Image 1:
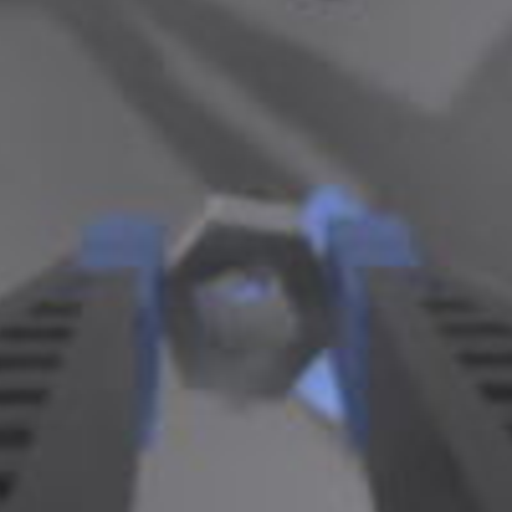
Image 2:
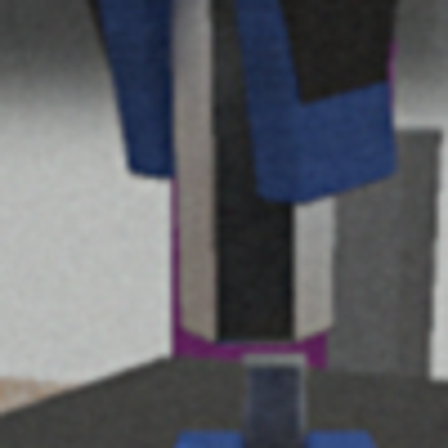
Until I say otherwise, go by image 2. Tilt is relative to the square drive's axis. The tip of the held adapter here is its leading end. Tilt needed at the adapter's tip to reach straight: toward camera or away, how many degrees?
Toward, 3°
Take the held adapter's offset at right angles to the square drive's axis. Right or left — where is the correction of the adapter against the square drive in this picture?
Right
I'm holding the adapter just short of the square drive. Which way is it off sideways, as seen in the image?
Left.
